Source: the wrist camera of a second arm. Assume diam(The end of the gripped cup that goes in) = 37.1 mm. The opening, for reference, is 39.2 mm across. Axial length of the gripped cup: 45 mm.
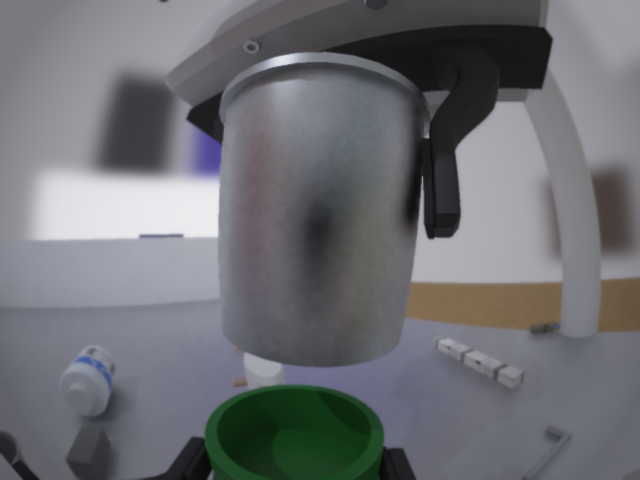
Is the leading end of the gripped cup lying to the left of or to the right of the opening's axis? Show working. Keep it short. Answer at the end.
Leading end at (311, 327), opening at (293, 425)
Gap along the axis ≈ 28.6 mm
Pushed straight in, it lands at (311, 430)
Its miss has a component of 17.5 px to the right
Scale that way ≈ 4.0 px/mm
Offset = 17.5 / 4.0 = 4.4 mm
=> right
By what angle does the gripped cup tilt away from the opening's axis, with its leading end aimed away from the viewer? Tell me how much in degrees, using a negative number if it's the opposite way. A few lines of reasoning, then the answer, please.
If it were straight, the gripped cup would be seen about 72° from end-on
It's seen about 71° from end-on
Its rear end leans 72 - 71 = 1° toward the viewer, so its leading end points away from the viewer
=> 1
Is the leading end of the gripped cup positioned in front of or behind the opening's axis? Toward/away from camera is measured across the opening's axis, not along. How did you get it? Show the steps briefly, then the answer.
Leading end at (311, 327), opening at (293, 425)
Gap along the axis ≈ 28.6 mm
Pushed straight in, it lands at (311, 430)
Its miss has a component of 5.6 px toward the viewer
Scale that way ≈ 2.36 px/mm
Offset = 5.6 / 2.36 = 2.4 mm
=> in front
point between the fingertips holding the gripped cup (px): (320, 234)
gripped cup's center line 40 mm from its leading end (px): (323, 140)
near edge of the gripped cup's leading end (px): (316, 367)
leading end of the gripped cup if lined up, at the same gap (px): (291, 323)
